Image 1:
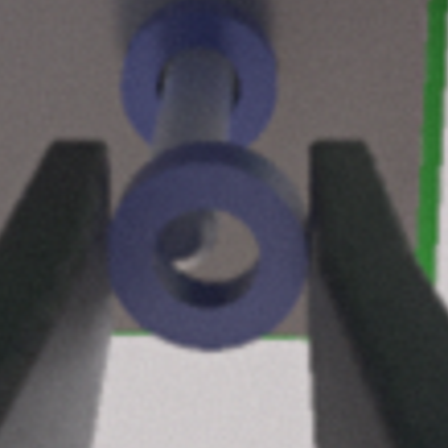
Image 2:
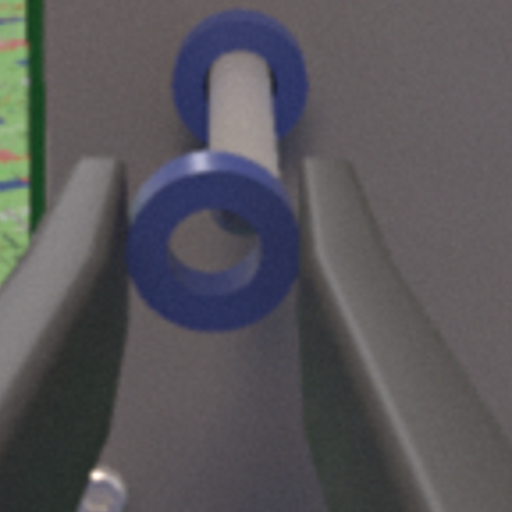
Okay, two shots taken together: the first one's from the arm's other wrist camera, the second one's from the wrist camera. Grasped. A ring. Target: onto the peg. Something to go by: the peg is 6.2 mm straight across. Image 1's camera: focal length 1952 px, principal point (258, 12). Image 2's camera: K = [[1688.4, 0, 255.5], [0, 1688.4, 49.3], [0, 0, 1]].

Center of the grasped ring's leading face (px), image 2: (212, 230)
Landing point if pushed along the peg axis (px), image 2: (212, 220)

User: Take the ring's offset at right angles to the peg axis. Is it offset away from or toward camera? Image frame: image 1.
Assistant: Toward

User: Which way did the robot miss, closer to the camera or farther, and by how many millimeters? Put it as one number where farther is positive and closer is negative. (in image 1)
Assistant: -1.6 mm
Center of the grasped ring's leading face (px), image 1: (212, 232)
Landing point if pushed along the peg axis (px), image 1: (213, 220)
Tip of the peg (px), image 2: (244, 207)
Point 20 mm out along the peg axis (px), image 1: (156, 360)
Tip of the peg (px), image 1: (175, 236)
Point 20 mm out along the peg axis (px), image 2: (248, 308)
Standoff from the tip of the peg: 2.1 mm
